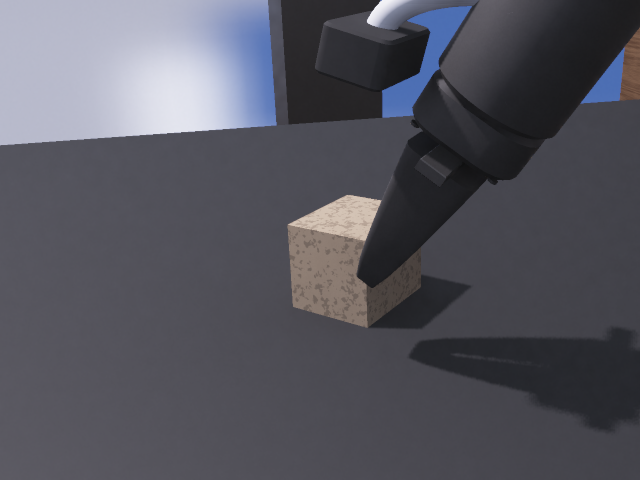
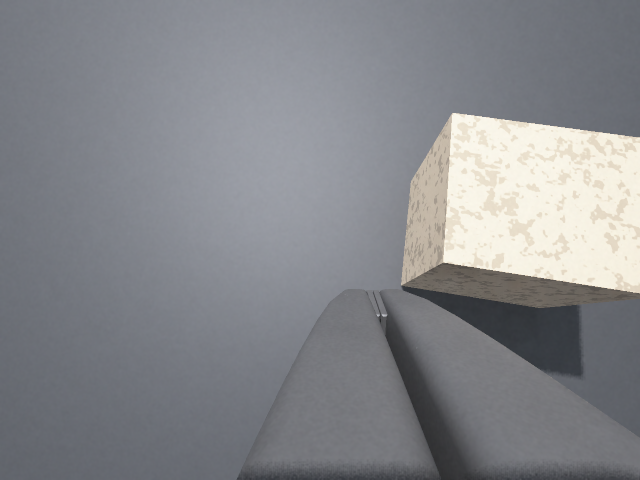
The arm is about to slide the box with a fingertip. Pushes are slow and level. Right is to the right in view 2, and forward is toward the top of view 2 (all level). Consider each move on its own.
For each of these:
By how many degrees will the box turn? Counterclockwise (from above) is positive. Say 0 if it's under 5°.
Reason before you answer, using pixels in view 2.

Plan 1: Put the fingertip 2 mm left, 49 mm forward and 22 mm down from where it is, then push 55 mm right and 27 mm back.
Center of mass: [502, 223]
Path: [355, 195] to [486, 253]
Looking along the push, its line passes 13 mm right of the center of mass.
Pushing on the right turns it counterclockwise.
Answer: 53

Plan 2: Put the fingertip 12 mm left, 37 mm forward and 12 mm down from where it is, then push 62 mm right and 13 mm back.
Center of mass: [502, 223]
Path: [333, 215] to [486, 244]
Looking along the push, its line passes 12 mm right of the center of mass.
Pushing on the right turns it counterclockwise.
Answer: 43
